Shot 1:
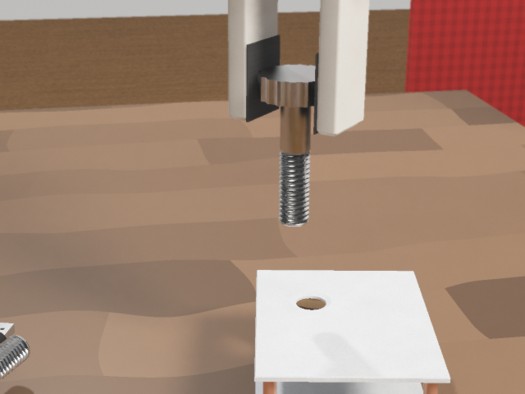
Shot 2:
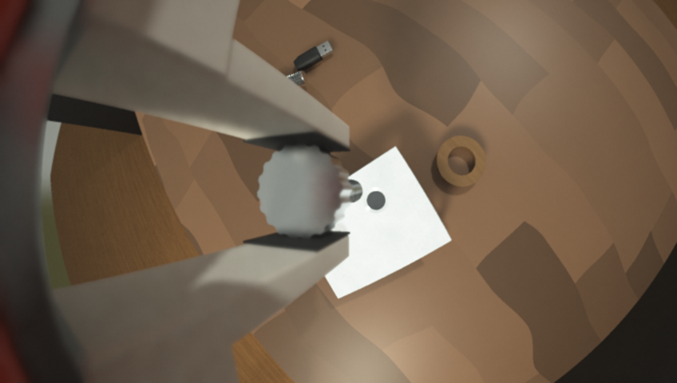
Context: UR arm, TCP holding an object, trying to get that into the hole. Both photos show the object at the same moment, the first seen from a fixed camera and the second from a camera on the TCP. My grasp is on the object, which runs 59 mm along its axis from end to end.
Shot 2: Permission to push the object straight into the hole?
Not yet. Shift the object 5.4 mm right and 5.8 mm down in the image. Then guide it straight in.
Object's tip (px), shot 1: (293, 221)
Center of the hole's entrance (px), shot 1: (311, 300)
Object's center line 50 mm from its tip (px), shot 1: (296, 97)
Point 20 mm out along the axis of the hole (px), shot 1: (312, 255)
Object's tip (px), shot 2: (352, 191)
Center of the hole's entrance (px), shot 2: (375, 200)
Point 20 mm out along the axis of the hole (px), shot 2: (368, 201)
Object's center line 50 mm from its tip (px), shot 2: (309, 191)
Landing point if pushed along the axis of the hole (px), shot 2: (367, 191)
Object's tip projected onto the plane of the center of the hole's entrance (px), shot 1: (292, 302)
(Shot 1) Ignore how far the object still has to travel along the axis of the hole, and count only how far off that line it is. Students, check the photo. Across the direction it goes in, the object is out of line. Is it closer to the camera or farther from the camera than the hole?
Closer
